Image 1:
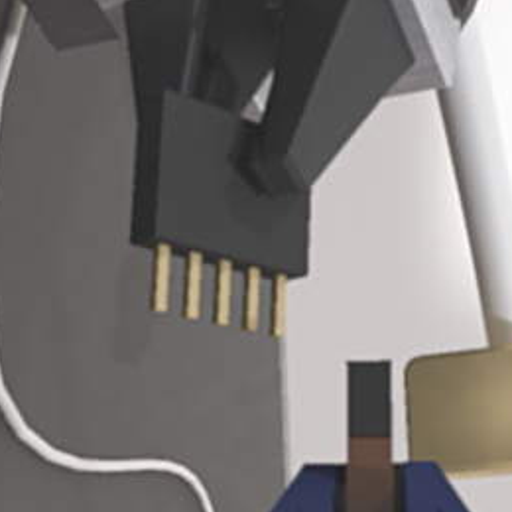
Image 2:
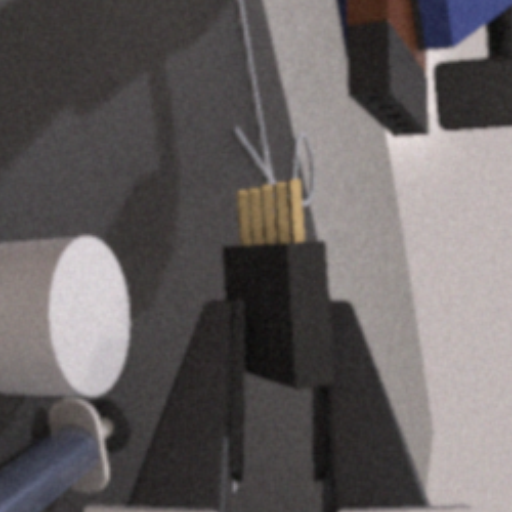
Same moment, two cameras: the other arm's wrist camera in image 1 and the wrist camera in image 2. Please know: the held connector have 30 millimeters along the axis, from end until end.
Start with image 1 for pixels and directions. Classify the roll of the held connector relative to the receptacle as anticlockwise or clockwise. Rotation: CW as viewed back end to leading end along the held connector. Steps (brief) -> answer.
Across its leading end, its midline runs from (152, 310) to (280, 337)
Matched to the receptacle, that would run from (208, 306) to (229, 340)
So it's rolled about 45° clockwise
Answer: Clockwise
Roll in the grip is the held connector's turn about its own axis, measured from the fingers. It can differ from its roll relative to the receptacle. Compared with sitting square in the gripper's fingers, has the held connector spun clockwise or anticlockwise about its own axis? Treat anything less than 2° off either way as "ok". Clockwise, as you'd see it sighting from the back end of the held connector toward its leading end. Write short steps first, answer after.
Across its leading end, its midline runs from (152, 310) to (280, 337)
Square in the fingers, that would run from (178, 306) to (256, 340)
So it's rolled about 24° clockwise
Answer: Clockwise
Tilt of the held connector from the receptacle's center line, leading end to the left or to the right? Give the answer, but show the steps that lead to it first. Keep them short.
Leading end at (219, 324)
20 mm back along its center line: (226, 186)
If it were straight, that would be at (223, 193)
The difference has a component of 3.9 px to the right
At about 7.13 px/mm, that's 3.9 / 7.13 = 0.5 mm
Its back end leans asin(0.5 / 20) = 1° that way, so its leading end points to the left
Answer: Left
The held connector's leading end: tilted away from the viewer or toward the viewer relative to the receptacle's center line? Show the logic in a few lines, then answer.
Leading end at (219, 324)
20 mm back along its center line: (226, 186)
If it were straight, that would be at (223, 193)
The difference has a component of 8.1 px toward the viewer
At about 3.12 px/mm, that's 8.1 / 3.12 = 2.6 mm
Its back end leans asin(2.6 / 20) = 7° that way, so its leading end points away from the viewer
Answer: Away
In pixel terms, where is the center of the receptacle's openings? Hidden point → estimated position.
(369, 389)
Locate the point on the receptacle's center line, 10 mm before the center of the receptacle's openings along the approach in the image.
(369, 321)
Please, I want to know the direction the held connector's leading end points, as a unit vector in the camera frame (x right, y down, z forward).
[-0.01, 0.98, -0.18]
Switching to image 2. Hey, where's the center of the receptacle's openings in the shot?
(392, 116)
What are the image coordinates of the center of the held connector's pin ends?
(265, 185)
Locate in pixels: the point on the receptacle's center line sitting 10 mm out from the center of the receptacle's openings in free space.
(393, 183)
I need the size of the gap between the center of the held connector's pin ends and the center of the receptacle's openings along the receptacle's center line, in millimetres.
9.1 mm
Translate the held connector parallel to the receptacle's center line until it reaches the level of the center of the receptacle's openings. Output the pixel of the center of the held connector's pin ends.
(266, 128)
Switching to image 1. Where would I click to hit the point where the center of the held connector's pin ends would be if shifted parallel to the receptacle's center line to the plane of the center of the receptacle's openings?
(217, 387)
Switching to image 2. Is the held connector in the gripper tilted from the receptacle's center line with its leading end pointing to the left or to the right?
Left
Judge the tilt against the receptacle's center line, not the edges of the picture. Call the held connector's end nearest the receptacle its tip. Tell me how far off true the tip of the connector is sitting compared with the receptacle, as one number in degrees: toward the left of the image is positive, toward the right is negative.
4°
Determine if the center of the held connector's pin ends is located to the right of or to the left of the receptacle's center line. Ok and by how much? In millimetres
Left, 19.2 mm
